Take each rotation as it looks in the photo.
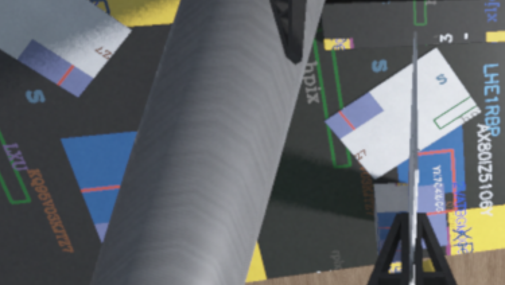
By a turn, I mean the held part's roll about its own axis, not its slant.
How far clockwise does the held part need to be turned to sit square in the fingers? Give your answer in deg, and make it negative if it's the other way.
-3
